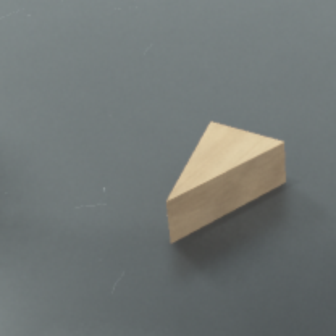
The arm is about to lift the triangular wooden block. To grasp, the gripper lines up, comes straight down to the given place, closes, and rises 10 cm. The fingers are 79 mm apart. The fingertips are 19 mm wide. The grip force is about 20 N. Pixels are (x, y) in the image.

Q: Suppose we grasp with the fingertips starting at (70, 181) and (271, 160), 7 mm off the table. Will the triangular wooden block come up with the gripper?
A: No
